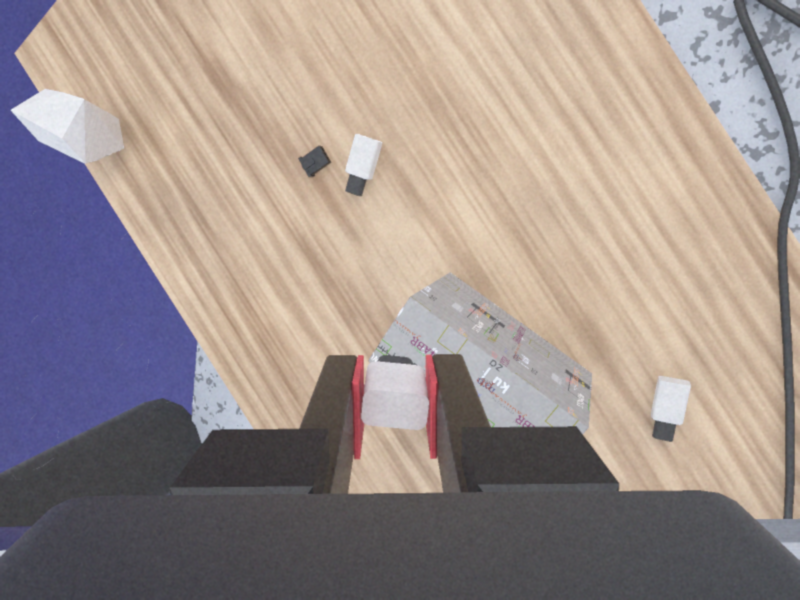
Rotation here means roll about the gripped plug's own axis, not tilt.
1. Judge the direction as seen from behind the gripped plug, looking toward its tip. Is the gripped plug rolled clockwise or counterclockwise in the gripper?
Clockwise
